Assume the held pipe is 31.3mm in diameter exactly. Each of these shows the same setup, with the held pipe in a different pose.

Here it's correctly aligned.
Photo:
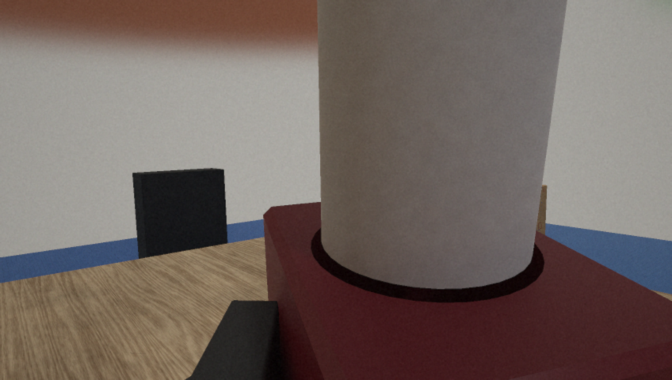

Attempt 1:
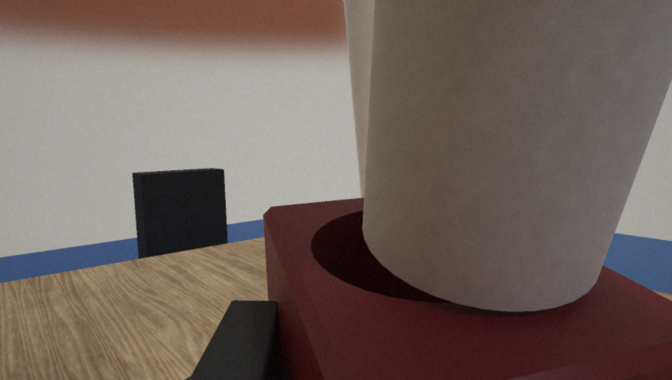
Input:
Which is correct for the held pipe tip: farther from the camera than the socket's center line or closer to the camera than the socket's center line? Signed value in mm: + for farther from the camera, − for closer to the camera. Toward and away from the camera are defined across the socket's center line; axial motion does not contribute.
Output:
-3.9

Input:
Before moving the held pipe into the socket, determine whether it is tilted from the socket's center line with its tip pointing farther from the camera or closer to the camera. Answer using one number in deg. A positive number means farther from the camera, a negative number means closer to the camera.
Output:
10

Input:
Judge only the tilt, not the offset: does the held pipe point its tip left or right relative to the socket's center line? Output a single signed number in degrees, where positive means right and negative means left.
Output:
-4

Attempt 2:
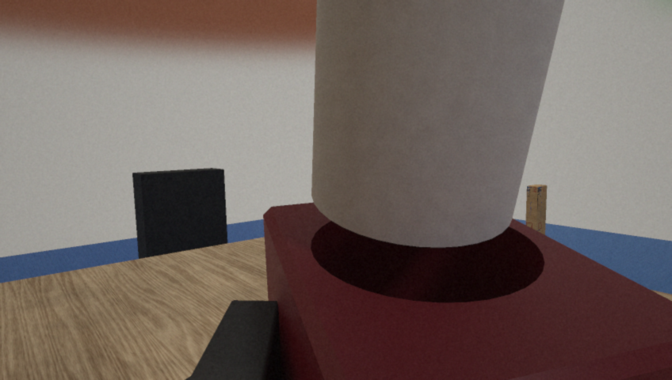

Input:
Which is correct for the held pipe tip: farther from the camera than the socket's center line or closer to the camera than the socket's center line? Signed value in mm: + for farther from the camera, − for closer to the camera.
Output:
3.7

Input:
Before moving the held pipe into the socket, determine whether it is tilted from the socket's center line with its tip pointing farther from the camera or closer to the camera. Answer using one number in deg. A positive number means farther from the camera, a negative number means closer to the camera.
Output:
6

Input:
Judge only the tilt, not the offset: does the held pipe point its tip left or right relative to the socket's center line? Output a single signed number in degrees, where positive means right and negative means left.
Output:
-4

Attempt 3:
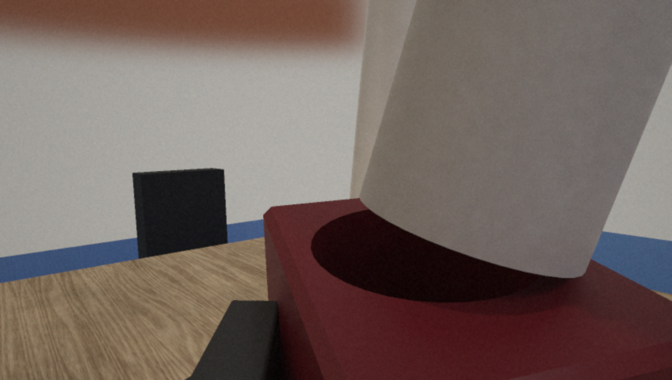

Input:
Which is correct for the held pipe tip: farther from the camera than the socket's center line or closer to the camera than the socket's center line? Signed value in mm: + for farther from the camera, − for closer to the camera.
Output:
-3.3

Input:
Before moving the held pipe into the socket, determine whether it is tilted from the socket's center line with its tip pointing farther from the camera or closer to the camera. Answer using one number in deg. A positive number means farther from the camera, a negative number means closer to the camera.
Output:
-9

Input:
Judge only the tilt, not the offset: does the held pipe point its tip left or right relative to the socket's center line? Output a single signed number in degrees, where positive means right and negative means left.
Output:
-14

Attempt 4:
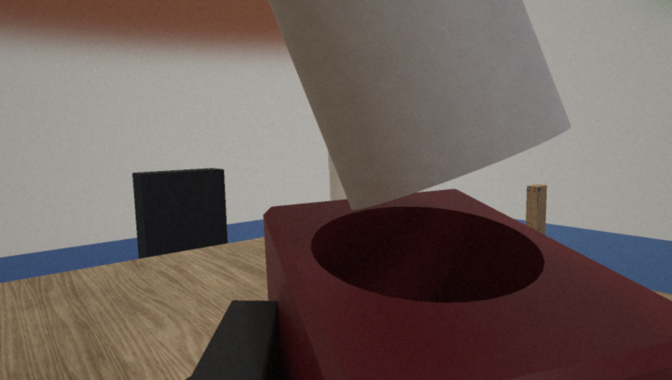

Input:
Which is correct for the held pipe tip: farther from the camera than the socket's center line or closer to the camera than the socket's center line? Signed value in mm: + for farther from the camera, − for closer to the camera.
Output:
-1.2

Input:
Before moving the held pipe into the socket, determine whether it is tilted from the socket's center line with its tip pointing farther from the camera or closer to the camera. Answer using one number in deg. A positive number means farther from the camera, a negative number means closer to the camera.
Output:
-10

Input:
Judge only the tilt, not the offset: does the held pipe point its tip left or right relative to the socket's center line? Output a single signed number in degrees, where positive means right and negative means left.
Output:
24
